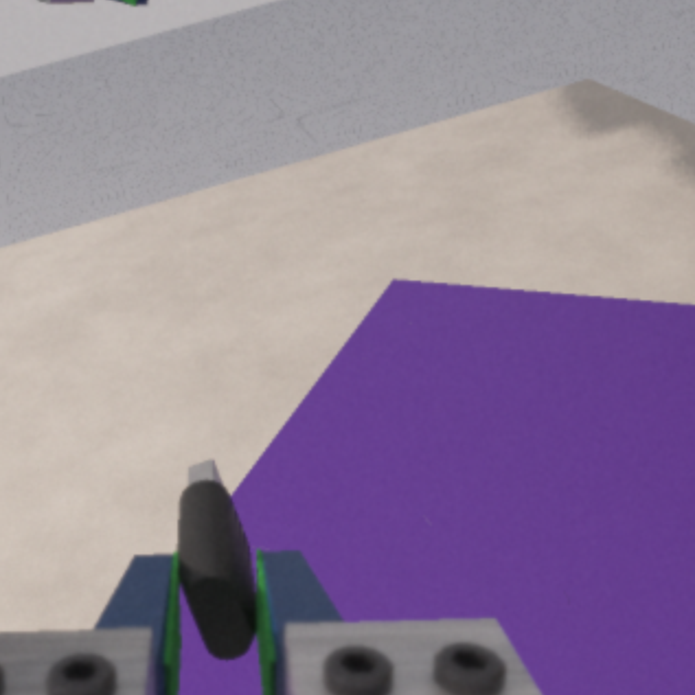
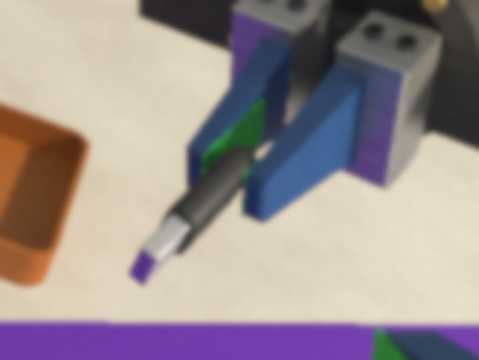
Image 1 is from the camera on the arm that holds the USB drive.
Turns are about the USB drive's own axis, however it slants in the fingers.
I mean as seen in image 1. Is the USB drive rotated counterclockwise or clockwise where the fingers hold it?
counterclockwise
